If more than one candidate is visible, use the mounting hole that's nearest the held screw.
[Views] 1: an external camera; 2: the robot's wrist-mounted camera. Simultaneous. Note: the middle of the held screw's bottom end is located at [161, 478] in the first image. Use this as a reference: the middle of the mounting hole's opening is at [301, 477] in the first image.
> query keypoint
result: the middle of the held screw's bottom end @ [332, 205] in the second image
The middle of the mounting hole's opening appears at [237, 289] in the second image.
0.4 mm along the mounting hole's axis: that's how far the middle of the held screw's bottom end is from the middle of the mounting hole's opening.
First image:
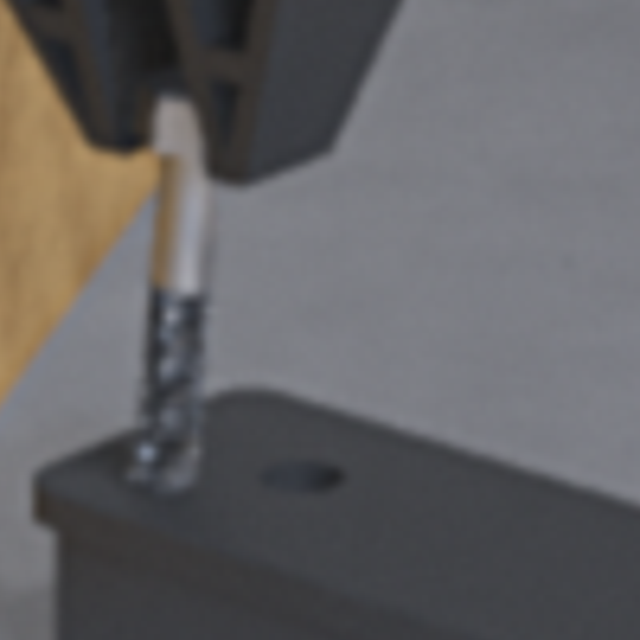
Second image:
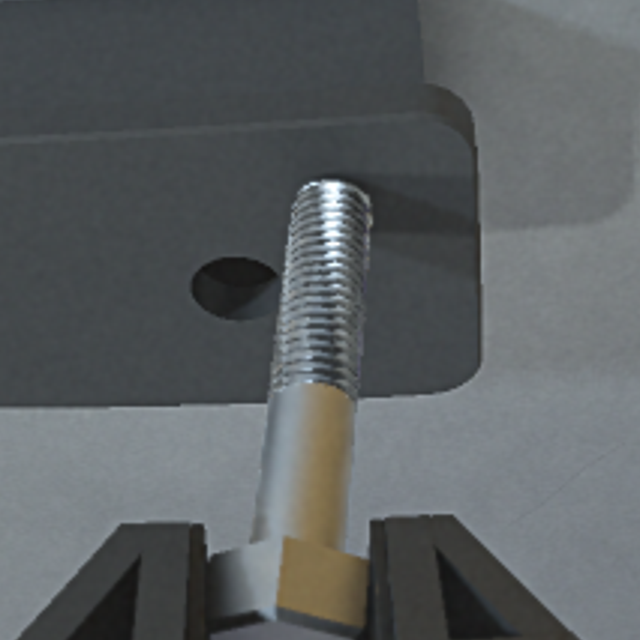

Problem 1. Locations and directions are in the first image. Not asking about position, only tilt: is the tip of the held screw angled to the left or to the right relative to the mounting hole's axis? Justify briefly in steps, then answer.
Tip at [161, 478]
30 mm back along its center line: [194, 156]
If it were straight, that would be at [162, 155]
The difference has a component of 32.2 px to the right
At about 11.76 px/mm, that's 32.2 / 11.76 = 2.7 mm
Its rear end leans asin(2.7 / 30) = 5° that way, so its tip points to the left
So: Left
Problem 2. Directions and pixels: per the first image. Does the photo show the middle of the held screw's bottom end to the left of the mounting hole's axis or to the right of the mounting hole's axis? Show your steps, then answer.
Tip at [161, 478], mounting hole at [301, 477]
Gap along the axis ≈ 0.4 mm
Pushed straight in, it lands at [161, 482]
Its miss has a component of 139.9 px to the left
Scale that way ≈ 11.47 px/mm
Offset = 139.9 / 11.47 = 12.2 mm
So: Left
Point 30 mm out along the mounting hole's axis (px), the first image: [306, 154]
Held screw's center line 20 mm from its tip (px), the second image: [310, 424]
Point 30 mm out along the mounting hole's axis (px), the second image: [209, 613]
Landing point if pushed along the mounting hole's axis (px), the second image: [332, 201]
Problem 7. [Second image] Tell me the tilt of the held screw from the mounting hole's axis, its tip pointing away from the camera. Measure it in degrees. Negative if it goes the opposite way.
-4
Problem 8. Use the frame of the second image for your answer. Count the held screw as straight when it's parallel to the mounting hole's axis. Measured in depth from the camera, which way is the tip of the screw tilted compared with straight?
Toward the camera
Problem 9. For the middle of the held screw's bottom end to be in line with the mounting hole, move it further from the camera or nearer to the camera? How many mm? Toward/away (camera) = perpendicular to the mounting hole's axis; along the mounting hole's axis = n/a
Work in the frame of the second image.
10.1 mm further
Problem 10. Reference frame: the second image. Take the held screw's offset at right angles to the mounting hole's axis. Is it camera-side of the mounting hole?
Yes.
